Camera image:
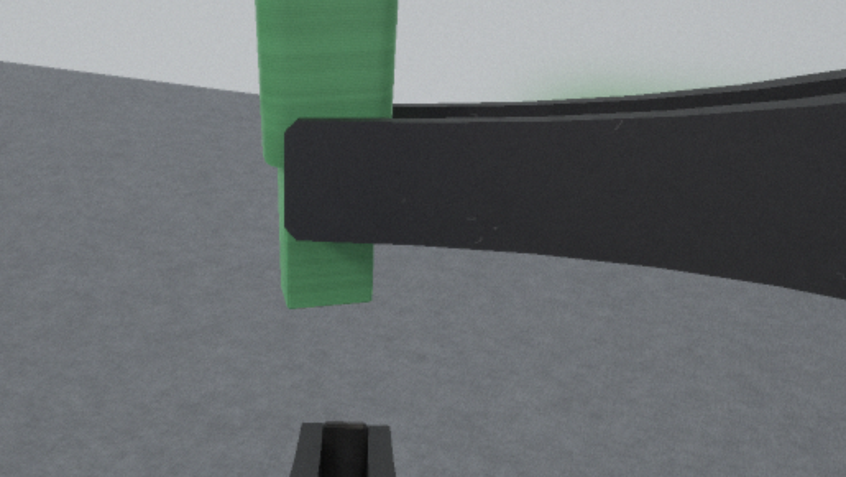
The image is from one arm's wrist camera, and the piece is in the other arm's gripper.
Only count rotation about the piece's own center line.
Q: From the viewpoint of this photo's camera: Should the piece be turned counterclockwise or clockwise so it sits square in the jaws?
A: clockwise
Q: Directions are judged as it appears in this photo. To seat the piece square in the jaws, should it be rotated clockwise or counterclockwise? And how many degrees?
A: clockwise, 13 degrees
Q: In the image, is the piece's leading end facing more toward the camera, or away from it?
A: away
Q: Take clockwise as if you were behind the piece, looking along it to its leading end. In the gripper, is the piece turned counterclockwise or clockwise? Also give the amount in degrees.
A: counterclockwise, 13 degrees
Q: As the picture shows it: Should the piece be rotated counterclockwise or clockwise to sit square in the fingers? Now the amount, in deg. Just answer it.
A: clockwise, 13 degrees
